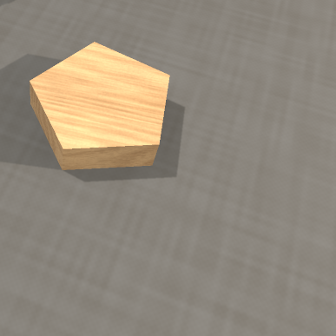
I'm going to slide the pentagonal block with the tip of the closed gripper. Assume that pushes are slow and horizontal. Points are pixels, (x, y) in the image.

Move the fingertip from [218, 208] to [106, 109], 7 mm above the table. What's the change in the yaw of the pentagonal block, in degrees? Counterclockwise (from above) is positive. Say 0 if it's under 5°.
0
